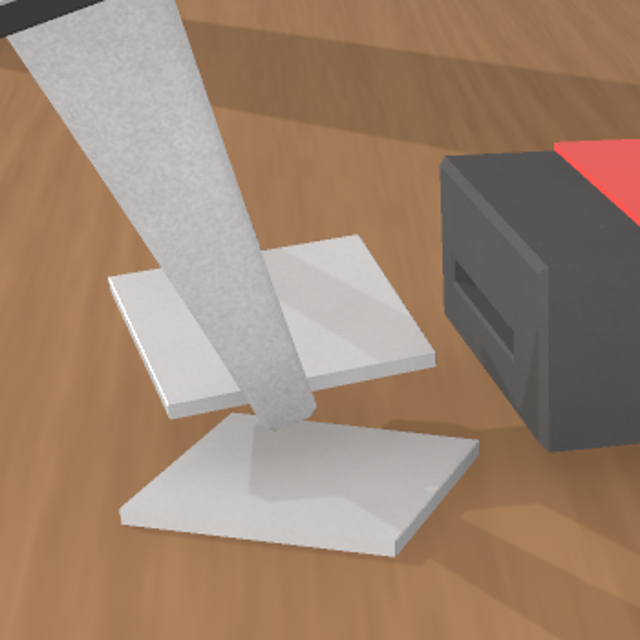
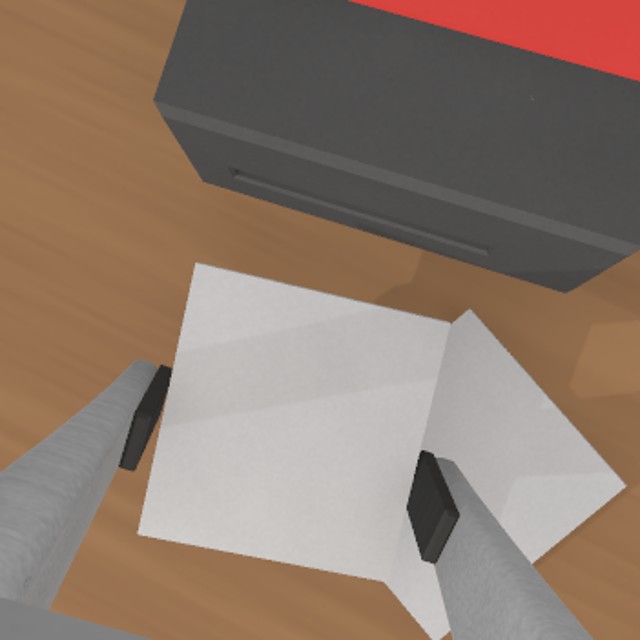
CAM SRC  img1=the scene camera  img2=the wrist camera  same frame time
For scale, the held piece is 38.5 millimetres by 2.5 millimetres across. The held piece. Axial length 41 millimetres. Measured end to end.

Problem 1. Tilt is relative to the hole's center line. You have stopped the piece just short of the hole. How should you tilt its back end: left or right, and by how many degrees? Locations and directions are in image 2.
Left, 6°

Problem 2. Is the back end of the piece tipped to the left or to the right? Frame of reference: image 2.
right

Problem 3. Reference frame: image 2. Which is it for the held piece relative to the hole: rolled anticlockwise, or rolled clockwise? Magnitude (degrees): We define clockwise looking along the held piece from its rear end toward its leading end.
12 degrees clockwise

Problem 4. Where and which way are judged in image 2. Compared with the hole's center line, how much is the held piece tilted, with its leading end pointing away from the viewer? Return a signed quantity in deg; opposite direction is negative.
-4

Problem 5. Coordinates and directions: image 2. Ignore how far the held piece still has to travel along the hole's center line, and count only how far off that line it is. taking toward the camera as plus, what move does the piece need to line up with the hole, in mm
-2.1 mm

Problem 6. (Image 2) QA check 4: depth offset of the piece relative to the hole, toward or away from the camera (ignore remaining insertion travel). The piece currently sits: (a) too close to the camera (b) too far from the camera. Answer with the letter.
a

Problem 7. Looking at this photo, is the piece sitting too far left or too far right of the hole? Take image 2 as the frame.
It's sitting too far left.

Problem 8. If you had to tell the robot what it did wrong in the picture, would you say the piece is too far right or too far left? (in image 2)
I'd say it's too far left.
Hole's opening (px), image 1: x=480, y=305
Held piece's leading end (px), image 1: x=396, y=297
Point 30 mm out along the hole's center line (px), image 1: x=293, y=319
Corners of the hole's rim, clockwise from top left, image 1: x=451, y=257, x=512, y=333, x=513, y=358, x=452, y=281
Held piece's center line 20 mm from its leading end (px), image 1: x=272, y=320
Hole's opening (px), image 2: x=358, y=211
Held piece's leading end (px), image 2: x=324, y=292
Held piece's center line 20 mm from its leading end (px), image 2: x=294, y=424
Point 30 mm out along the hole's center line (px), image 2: x=295, y=400
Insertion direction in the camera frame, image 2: [0.32, -0.95, 0.00]
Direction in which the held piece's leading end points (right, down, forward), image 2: [0.22, -0.97, -0.07]
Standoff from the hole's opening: 13.5 mm
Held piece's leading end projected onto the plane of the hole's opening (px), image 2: x=353, y=206
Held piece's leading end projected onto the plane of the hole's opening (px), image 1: x=479, y=291

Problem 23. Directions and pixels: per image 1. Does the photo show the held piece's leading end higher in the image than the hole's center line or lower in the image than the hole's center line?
Higher

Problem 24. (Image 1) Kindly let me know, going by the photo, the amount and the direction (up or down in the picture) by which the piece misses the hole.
Up, 2.2 mm
